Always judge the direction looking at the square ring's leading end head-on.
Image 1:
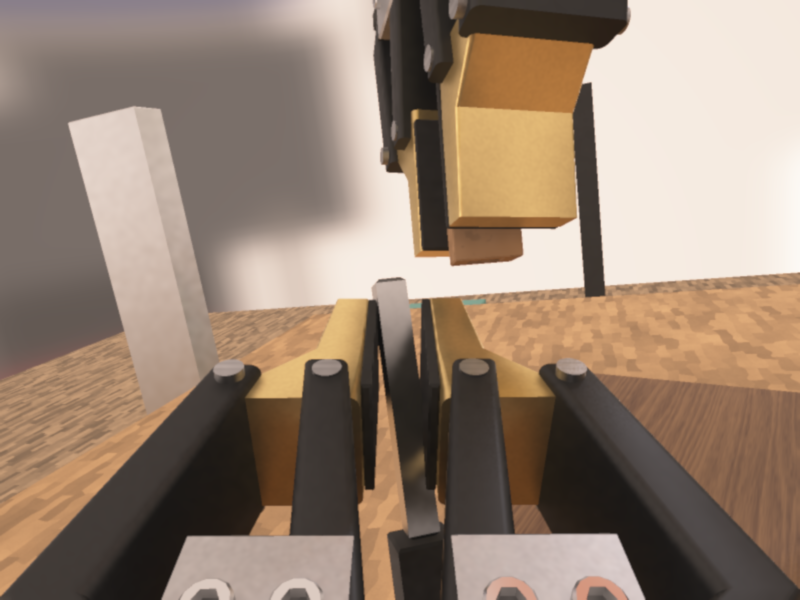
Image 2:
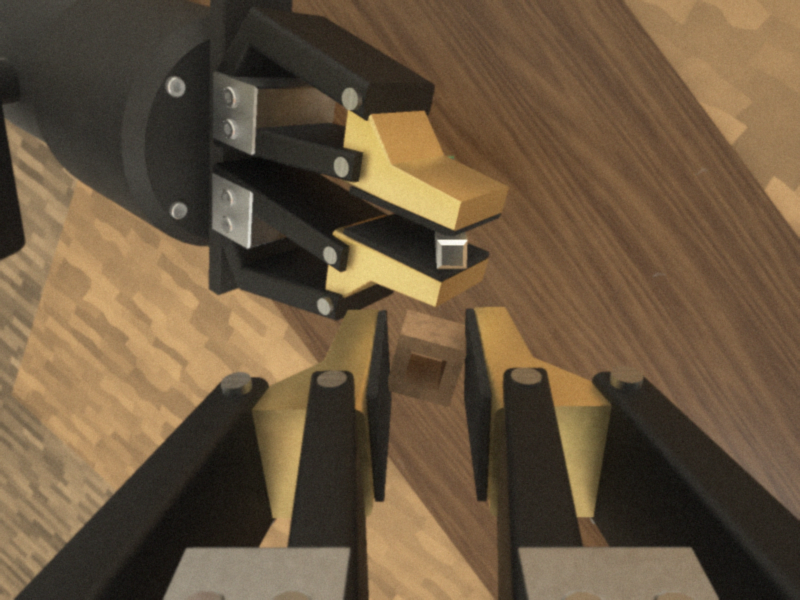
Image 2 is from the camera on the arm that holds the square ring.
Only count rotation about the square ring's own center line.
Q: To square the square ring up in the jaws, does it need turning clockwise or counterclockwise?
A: clockwise
